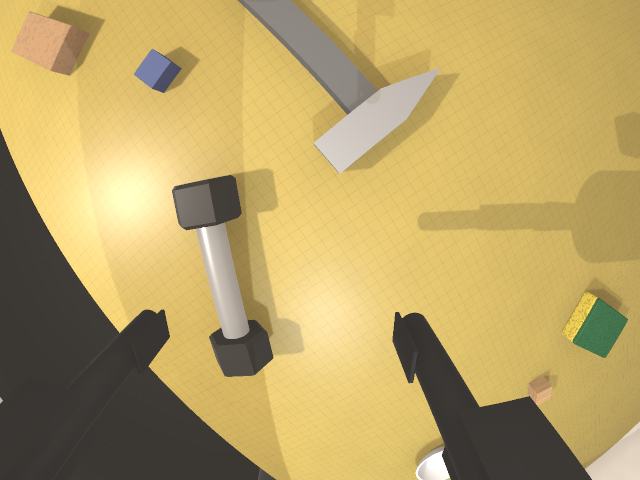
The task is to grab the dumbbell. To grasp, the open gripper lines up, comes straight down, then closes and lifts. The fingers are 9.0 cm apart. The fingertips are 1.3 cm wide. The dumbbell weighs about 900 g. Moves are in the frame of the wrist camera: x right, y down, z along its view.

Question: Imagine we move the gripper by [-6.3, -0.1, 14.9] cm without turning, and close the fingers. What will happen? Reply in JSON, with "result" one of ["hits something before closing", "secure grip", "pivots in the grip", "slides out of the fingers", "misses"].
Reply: {"result": "secure grip"}

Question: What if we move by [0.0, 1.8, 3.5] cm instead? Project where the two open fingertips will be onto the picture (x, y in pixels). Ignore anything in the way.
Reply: [200, 341] and [376, 343]

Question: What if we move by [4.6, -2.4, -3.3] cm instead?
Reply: [260, 275] and [548, 267]

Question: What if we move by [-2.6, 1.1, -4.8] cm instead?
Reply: [46, 380] and [329, 420]

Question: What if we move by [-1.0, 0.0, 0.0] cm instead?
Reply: [146, 321] and [367, 327]

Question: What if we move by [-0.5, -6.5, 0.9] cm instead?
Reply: [166, 167] and [376, 161]

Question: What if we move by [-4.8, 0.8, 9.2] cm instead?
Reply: [165, 298] and [289, 302]

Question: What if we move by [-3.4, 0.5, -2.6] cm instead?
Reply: [66, 341] and [299, 365]

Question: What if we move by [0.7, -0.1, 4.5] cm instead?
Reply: [216, 302] and [387, 302]
